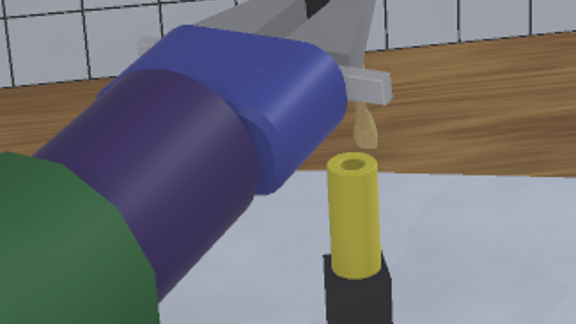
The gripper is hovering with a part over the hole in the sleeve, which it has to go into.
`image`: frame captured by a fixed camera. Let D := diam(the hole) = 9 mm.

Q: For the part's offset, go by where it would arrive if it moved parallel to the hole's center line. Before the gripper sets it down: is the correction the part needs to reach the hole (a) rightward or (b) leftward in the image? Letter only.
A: b
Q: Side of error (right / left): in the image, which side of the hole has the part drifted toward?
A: Right
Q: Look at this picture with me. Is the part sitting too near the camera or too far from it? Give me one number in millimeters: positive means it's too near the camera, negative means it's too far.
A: +8.7 mm
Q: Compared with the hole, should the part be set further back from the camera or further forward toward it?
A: Further back
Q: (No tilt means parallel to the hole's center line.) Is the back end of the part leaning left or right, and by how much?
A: Left, 7°
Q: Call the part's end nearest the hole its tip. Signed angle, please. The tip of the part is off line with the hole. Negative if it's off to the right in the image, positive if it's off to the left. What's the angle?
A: -7°
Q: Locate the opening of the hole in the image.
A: (351,163)
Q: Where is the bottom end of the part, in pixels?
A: (367,146)
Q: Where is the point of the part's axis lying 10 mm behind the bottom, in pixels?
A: (363,121)
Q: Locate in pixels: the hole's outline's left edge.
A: (339,164)
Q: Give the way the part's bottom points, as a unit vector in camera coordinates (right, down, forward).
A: [0.15, 0.93, 0.33]
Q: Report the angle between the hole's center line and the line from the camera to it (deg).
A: 62
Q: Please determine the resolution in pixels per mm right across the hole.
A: 2.7
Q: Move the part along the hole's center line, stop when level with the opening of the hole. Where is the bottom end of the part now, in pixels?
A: (368,173)
